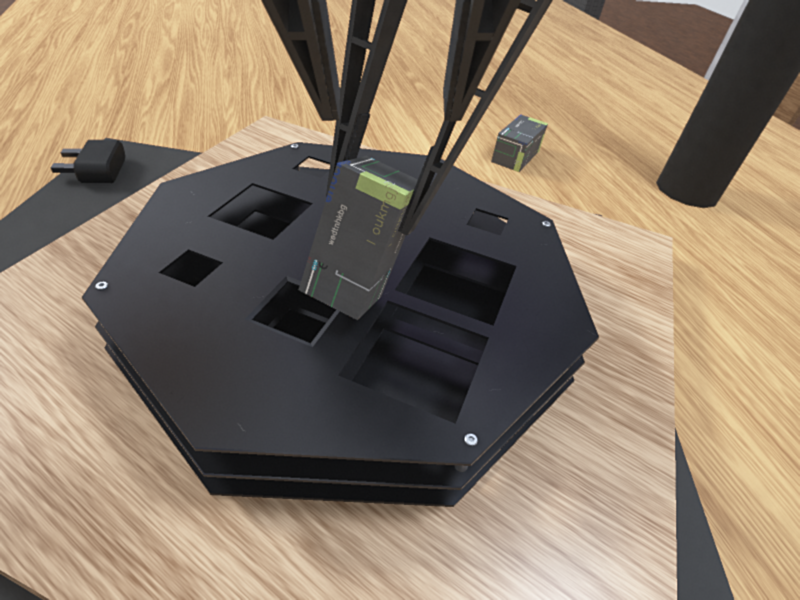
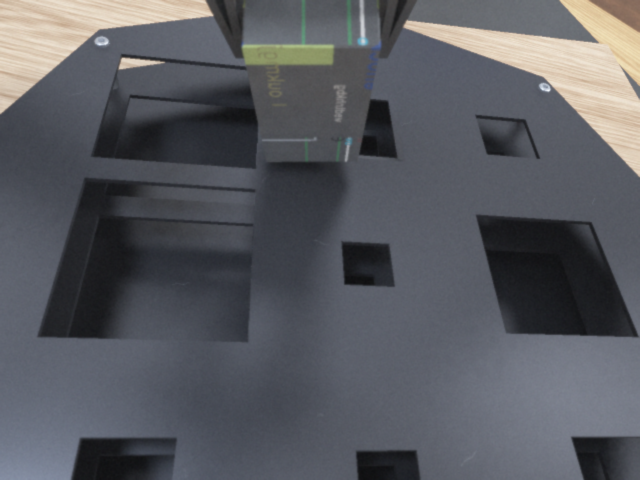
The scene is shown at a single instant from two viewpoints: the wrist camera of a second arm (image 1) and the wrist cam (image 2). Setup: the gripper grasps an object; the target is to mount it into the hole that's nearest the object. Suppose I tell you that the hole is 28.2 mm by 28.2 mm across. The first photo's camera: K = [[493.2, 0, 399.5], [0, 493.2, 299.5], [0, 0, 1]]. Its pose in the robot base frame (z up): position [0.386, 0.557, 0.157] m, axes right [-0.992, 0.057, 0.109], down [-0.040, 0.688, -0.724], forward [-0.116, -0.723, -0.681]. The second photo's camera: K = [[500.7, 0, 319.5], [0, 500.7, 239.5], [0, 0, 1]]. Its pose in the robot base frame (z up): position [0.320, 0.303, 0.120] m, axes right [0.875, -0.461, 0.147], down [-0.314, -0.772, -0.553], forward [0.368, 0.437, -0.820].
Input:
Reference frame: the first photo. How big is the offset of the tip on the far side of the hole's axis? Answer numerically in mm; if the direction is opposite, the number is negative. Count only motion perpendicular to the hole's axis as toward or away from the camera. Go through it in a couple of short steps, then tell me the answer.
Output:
The first photo: tip at x=341, y=293, hole at x=298, y=308
The second photo: tip at x=311, y=121, hole at x=353, y=122
Let g be the gap along the axis, d the offset away from the first photo's camera, and s the offset to the right in the first photo
s ≈ 18.3 mm
In the first photo it looks 5.6 mm out along the axis: 0.71 g + 0.7 d - 0.04 s = 5.6
In the second photo it looks -2.9 mm out along the axis: 0.75 g - 0.48 d - 0.46 s = -2.9
Solving: g = 8.0 mm, d = 1.0 mm
Answer: 1.0

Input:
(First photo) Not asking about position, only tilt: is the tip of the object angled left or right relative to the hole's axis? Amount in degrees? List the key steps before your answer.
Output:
Tip at x=341, y=293
50 mm back along its center line: x=380, y=185
If it were straight, that would be at x=345, y=191
The difference has a component of 36.8 px right
At about 2.7 px/mm, that's 36.8 / 2.7 = 13.6 mm
Its tail end leans asin(13.6 / 50) = 16° that way, so its tip points left
Answer: 16° left

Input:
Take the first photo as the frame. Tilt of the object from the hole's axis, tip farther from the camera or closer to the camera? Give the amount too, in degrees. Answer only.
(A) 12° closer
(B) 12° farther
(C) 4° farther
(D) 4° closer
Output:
A
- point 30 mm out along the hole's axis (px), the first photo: x=296, y=254
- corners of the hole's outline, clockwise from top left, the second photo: x=311, y=91, x=388, y=98, x=398, y=156, x=313, y=149
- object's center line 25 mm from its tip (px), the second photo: x=311, y=74
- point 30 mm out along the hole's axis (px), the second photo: x=374, y=45
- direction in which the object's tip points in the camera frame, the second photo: [-0.01, 0.27, 0.96]
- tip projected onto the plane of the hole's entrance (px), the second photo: x=308, y=139
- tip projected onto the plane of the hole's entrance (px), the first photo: x=341, y=307

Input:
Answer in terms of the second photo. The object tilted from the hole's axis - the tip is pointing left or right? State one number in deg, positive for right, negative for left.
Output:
4
